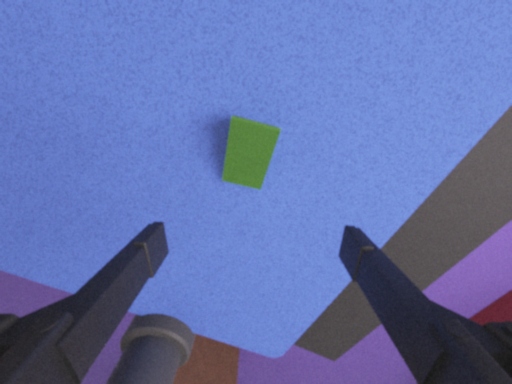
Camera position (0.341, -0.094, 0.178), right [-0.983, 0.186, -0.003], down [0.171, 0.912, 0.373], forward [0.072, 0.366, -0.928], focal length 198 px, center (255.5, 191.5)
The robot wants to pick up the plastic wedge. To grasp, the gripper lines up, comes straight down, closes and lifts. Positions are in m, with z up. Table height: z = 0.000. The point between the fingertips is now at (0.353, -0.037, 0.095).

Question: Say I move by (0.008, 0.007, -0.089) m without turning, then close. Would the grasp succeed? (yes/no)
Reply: no
